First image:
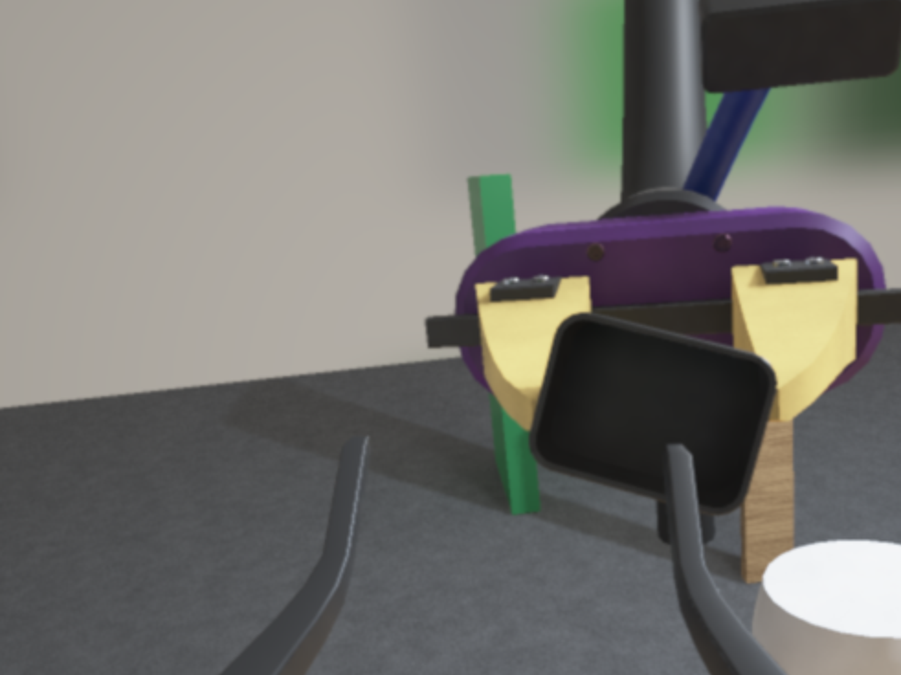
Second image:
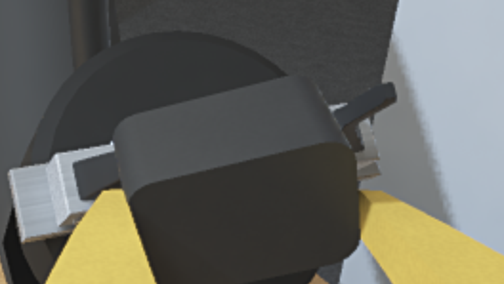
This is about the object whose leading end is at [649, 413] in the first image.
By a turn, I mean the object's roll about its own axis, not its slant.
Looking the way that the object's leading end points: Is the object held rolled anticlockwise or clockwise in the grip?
anticlockwise

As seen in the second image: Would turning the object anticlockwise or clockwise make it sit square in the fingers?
clockwise
